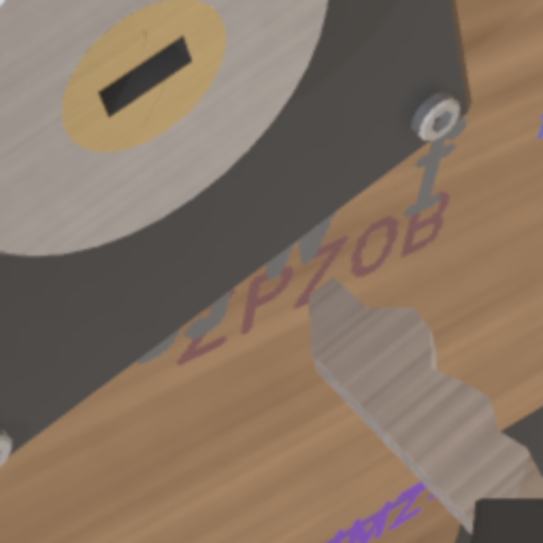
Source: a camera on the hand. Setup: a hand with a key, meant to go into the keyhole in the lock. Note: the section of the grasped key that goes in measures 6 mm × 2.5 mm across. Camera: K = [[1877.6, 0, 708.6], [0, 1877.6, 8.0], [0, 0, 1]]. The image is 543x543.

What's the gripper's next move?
Shift the key 1.7 mm right and 1.2 mm away from the camera. Then push it straight in.
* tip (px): (324, 296)
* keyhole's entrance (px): (145, 76)
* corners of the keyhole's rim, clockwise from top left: (97, 91), (183, 34), (192, 61), (108, 118)
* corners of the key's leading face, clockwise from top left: (308, 295), (333, 276), (339, 297), (315, 316)
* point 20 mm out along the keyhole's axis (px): (338, 269)
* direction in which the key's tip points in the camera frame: [-0.70, -0.56, 0.44]
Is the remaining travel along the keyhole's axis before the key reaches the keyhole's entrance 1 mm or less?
no
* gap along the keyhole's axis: 21.3 mm
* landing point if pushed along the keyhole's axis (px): (117, 85)
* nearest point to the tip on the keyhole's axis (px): (352, 283)
